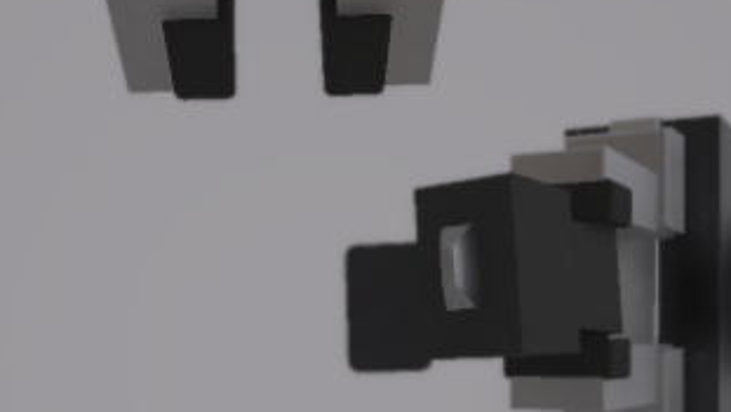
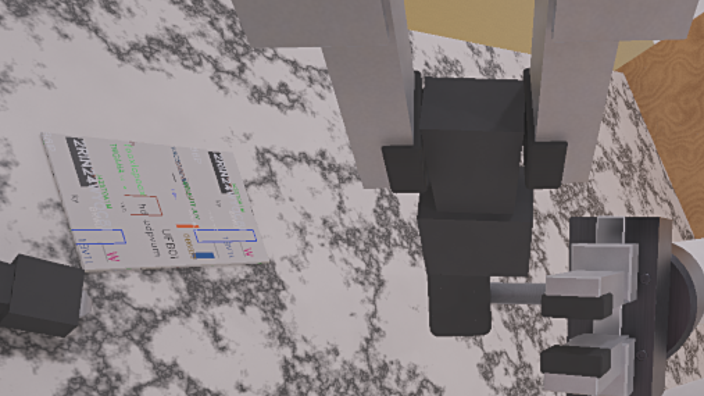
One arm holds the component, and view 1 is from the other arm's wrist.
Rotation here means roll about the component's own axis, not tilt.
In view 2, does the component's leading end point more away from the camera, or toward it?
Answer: away
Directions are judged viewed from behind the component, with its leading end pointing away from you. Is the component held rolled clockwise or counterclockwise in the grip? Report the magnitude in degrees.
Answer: clockwise, 4°
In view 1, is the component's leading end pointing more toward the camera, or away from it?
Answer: toward
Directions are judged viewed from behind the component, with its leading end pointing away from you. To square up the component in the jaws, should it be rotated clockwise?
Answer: no
